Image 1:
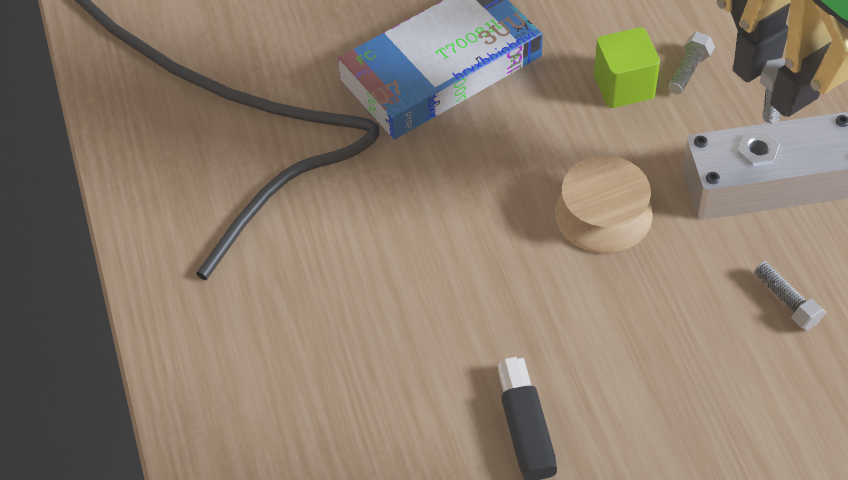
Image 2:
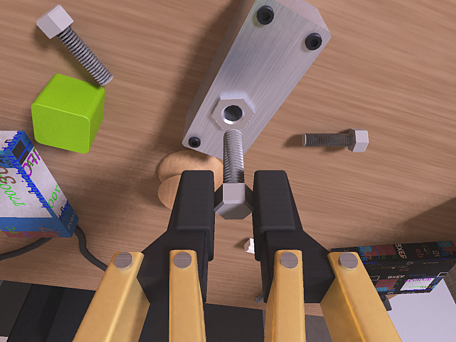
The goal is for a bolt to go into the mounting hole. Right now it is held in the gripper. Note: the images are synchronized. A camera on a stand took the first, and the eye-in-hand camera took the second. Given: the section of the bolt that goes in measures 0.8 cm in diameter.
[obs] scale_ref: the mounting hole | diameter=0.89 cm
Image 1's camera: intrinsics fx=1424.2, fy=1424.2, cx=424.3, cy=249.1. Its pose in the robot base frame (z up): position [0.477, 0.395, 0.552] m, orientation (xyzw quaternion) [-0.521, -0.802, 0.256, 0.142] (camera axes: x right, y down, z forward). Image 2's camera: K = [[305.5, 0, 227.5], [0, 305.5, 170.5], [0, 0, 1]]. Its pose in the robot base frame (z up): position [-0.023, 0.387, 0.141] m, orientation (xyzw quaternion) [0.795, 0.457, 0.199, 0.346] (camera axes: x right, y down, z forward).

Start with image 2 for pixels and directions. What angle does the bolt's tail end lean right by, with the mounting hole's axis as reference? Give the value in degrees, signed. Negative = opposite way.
0

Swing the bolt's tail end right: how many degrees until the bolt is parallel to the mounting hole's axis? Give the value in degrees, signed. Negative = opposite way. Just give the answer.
0

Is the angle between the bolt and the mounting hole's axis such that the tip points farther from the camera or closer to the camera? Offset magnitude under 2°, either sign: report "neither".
Closer

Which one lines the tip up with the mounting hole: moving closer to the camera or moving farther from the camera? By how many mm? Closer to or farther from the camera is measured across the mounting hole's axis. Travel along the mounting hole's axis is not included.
3.6 mm farther

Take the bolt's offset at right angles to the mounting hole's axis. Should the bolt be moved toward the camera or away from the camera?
away from the camera
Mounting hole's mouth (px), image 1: [758, 146]
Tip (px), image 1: [771, 117]
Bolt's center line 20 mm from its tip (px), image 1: [774, 90]
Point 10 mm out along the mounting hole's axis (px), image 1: [762, 132]
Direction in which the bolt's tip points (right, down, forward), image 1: [0.13, 0.50, 0.86]
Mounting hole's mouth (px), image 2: [232, 114]
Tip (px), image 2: [233, 135]
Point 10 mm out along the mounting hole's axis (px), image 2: [233, 128]
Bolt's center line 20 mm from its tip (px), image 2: [233, 175]
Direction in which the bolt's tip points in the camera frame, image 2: [0.00, -0.80, 0.60]
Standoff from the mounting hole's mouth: 18.6 mm
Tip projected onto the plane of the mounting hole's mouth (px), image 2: [232, 108]
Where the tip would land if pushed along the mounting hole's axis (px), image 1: [764, 142]
